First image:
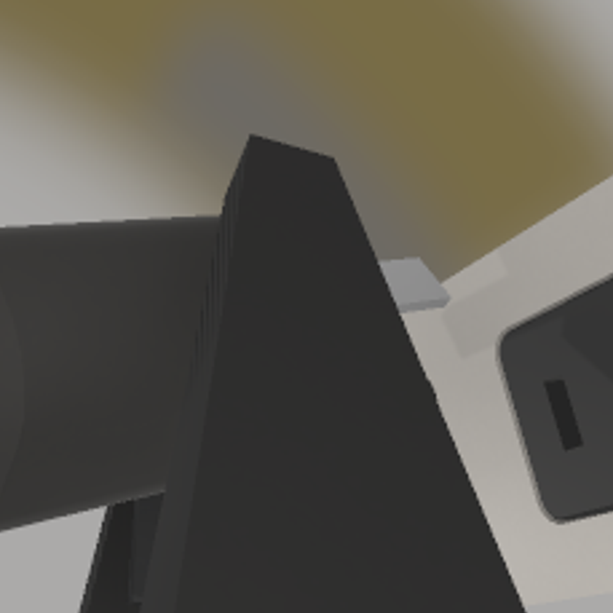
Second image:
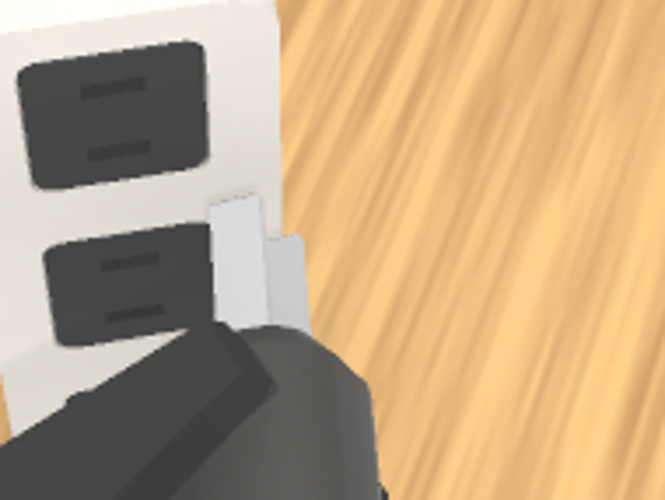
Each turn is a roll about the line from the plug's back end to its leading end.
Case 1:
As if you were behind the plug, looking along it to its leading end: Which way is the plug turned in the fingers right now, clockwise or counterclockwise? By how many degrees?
0°
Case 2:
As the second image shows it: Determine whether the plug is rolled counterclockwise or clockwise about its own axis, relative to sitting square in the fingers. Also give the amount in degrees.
0°
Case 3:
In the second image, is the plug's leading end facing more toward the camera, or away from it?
away
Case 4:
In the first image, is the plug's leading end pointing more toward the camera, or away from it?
away
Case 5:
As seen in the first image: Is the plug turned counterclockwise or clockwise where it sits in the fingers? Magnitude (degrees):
0°
